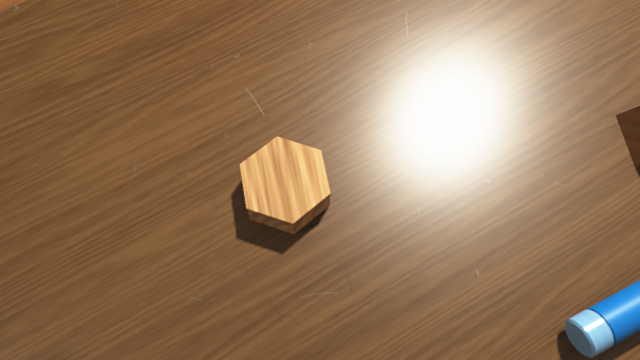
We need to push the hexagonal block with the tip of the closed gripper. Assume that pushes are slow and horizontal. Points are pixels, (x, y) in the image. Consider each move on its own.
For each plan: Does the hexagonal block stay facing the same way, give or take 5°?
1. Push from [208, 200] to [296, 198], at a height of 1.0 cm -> No.
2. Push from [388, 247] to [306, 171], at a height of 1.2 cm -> No.
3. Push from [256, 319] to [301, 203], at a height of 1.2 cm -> No.
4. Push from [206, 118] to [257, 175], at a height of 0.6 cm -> No.
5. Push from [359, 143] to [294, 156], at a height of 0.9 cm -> No.
